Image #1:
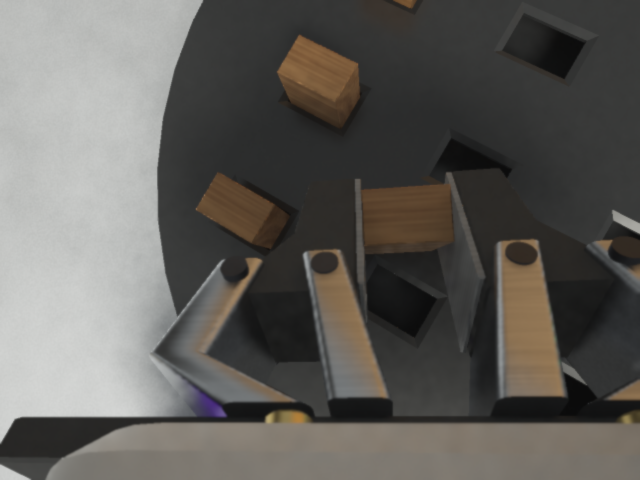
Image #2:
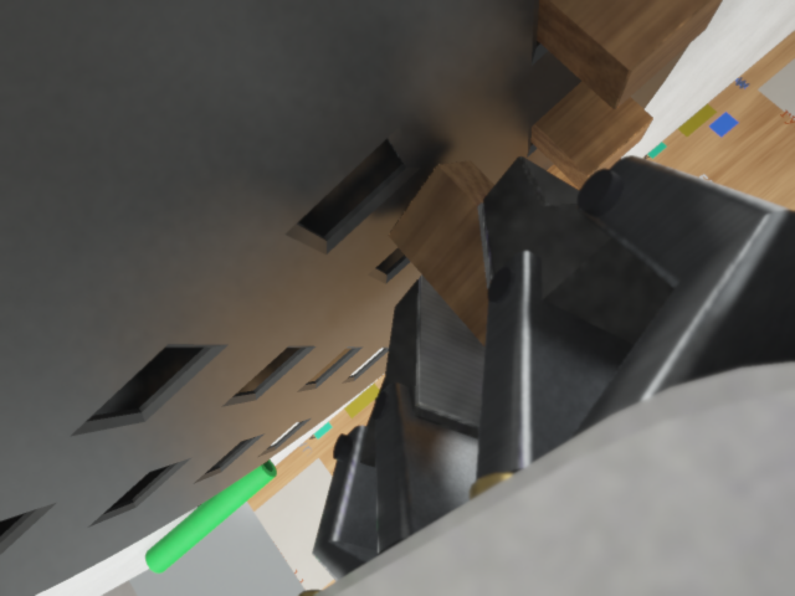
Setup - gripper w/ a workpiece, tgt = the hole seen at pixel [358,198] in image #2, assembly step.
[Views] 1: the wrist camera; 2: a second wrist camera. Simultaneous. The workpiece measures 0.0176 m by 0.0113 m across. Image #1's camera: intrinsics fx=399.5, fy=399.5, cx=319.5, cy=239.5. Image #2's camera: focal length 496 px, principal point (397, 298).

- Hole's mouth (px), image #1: (396, 300)
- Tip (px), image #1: (396, 232)
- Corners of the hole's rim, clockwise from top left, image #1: (377, 263), (438, 298), (415, 338), (355, 302)
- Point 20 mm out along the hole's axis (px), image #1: (401, 306)
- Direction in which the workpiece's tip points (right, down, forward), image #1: [0.12, 0.09, 0.99]
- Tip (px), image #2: (427, 197)
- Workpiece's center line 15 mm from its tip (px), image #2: (480, 254)
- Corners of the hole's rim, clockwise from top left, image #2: (299, 228), (392, 142), (410, 171), (330, 245)
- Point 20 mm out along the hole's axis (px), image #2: (438, 290)
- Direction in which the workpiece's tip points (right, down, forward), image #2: [-0.63, -0.75, 0.23]
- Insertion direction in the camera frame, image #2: [-0.63, -0.75, 0.23]
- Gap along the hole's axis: 2.0 mm
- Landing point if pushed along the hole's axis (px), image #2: (421, 190)
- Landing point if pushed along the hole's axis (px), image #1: (395, 232)

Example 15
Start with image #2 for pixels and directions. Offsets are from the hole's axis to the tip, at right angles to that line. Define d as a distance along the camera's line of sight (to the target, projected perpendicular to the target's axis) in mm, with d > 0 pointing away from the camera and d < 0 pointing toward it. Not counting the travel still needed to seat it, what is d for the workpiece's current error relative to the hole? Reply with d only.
16.5

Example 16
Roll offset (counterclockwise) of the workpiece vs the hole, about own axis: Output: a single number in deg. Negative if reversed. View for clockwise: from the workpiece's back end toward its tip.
+33.1

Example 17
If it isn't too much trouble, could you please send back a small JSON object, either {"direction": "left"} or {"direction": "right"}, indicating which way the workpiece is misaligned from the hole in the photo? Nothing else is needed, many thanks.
{"direction": "right"}

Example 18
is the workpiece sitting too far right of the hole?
yes

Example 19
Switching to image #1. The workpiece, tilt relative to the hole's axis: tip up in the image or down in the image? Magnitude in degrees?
0.0°
